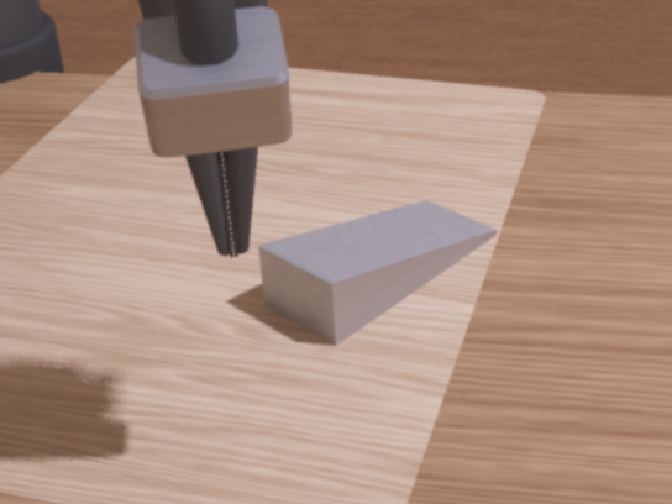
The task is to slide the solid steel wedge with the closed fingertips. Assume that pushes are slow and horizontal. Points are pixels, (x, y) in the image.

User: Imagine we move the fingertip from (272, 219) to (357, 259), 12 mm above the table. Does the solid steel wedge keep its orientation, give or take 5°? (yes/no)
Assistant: yes
